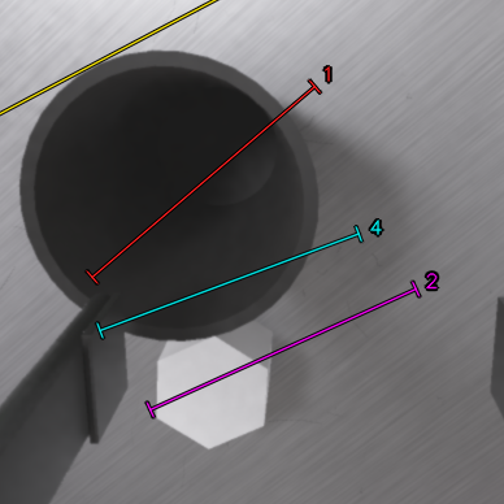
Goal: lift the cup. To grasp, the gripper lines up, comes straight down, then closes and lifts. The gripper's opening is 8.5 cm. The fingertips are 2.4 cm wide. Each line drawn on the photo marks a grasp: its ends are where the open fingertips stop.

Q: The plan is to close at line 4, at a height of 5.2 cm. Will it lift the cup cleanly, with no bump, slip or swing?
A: No
